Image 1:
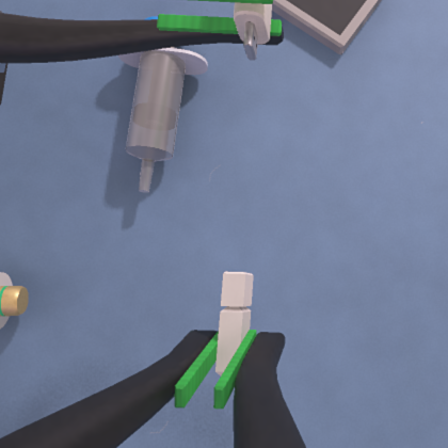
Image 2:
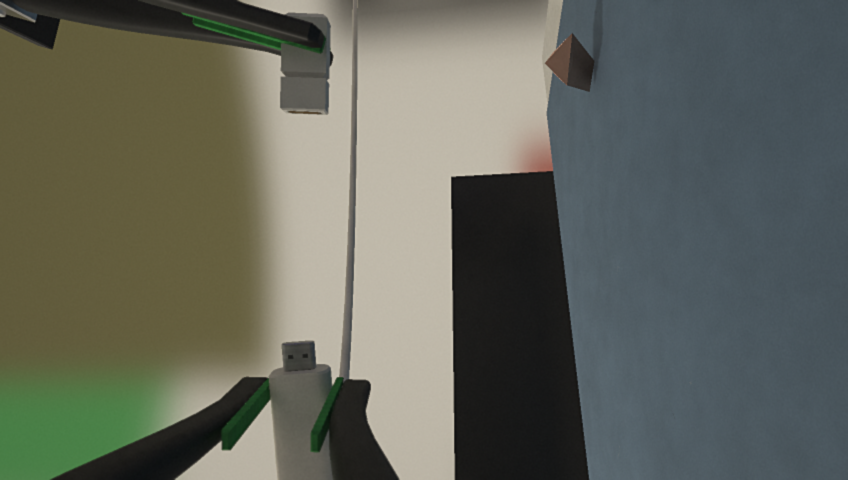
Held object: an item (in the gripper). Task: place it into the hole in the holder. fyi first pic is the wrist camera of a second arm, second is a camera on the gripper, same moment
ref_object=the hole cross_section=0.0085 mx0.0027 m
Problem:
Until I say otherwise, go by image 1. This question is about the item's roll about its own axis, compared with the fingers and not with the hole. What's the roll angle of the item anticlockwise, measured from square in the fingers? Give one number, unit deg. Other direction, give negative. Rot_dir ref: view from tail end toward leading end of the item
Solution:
0
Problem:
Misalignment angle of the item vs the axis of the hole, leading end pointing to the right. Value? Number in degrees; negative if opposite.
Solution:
0
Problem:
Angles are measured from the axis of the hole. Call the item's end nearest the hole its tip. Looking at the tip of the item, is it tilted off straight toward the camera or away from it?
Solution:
Toward
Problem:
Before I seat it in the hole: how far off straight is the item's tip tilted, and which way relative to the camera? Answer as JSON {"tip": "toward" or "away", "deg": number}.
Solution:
{"tip": "toward", "deg": 6}
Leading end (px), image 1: (249, 52)
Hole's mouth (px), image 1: (239, 272)
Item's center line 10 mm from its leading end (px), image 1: (252, 20)
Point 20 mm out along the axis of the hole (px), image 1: (245, 192)
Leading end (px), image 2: (297, 342)
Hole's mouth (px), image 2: (304, 112)
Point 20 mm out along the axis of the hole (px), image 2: (302, 192)
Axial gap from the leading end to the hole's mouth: 57.8 mm
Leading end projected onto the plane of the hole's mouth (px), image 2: (303, 111)
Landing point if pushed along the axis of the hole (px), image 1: (233, 272)
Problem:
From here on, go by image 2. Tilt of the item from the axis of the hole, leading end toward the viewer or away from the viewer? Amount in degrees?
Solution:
2° away
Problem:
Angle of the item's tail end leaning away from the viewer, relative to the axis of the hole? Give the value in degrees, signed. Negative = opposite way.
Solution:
-2
